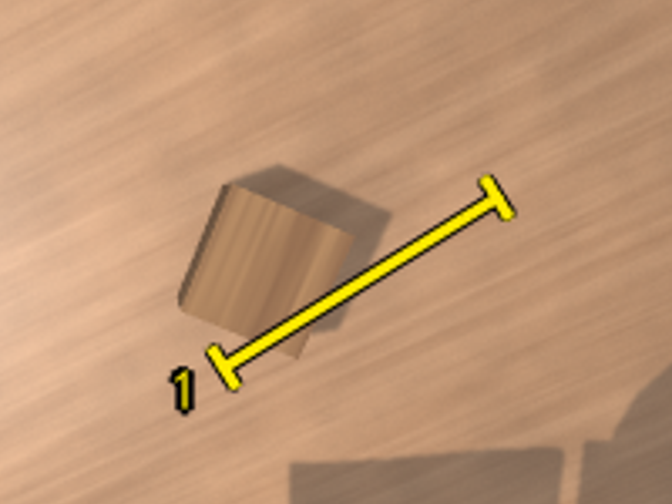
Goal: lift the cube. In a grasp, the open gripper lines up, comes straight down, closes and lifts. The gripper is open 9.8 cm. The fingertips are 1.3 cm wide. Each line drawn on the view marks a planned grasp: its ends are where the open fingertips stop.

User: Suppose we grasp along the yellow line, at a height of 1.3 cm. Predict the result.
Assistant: It slips out as the fingers close.
